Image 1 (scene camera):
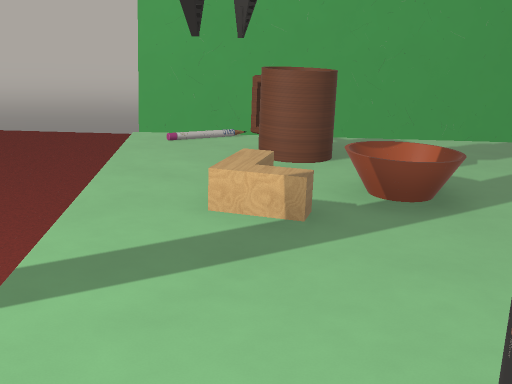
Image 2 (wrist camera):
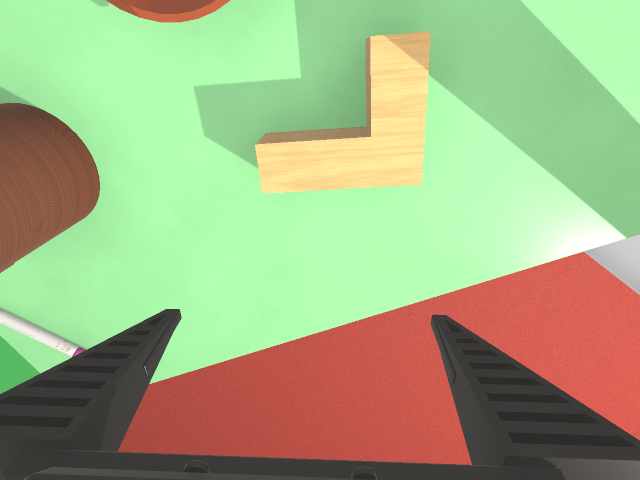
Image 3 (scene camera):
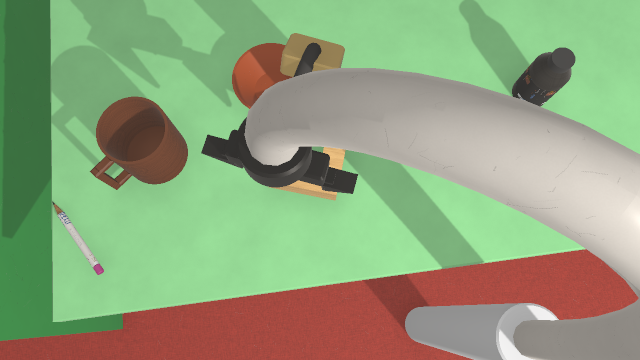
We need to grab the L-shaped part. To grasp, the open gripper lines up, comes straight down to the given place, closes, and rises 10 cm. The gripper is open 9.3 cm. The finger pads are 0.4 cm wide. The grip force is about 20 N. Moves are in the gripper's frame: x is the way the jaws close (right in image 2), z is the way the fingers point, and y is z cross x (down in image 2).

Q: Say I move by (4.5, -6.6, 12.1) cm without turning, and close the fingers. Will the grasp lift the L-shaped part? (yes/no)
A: yes

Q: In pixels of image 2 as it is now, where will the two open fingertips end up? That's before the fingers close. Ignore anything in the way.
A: (315, 94) and (475, 94)

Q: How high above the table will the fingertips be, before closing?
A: 1.3 cm
